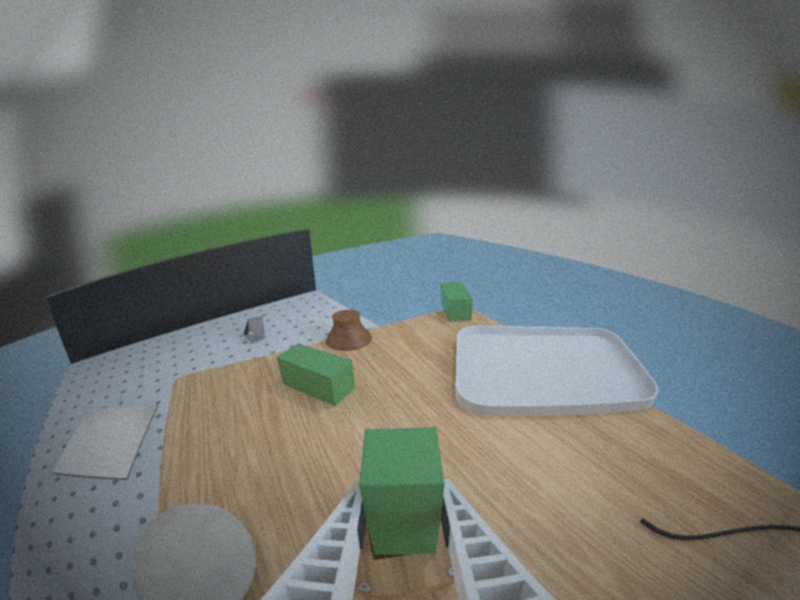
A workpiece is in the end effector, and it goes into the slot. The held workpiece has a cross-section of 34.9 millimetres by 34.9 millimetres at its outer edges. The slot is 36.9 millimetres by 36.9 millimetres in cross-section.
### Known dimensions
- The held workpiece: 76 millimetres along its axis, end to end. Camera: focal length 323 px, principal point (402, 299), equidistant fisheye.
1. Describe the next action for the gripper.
Turn the workpiece 9.8° counterclockwise, as seen from its upper end. Move the workpiece 3.5 mm left. Then push it straight in.
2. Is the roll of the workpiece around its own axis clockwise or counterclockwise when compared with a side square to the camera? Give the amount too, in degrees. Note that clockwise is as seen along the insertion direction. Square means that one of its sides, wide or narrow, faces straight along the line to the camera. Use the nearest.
Clockwise, 1.3°
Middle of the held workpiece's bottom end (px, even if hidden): (405, 530)
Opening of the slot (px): (399, 530)
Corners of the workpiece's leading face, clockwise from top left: (377, 508), (431, 506), (435, 552), (376, 554)
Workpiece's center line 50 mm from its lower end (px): (402, 486)
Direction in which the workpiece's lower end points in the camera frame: [0.03, 0.93, 0.37]
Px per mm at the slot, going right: 1.7
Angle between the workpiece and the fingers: 68.3°
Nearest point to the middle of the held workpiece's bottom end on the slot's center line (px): (399, 530)
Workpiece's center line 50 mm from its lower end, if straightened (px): (402, 485)
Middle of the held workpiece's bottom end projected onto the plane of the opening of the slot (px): (405, 530)
